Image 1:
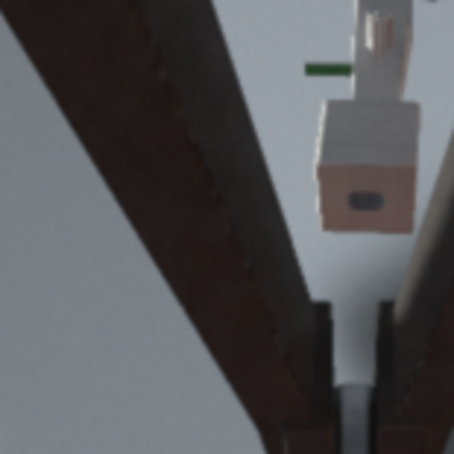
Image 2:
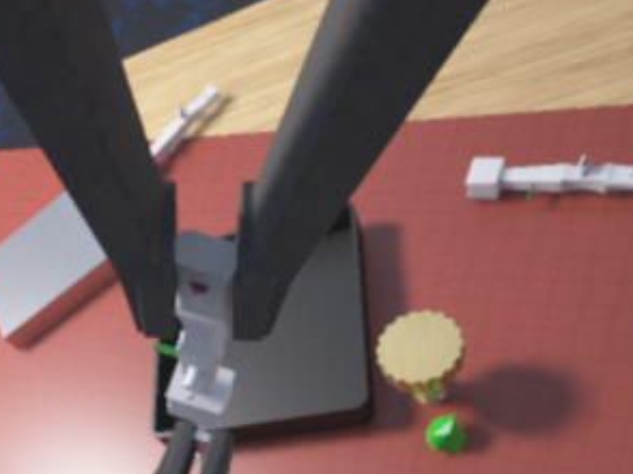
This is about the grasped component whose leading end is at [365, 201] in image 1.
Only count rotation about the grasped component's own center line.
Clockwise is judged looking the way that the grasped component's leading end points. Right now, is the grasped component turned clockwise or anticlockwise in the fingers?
clockwise
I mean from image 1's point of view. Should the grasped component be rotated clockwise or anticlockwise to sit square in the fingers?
clockwise
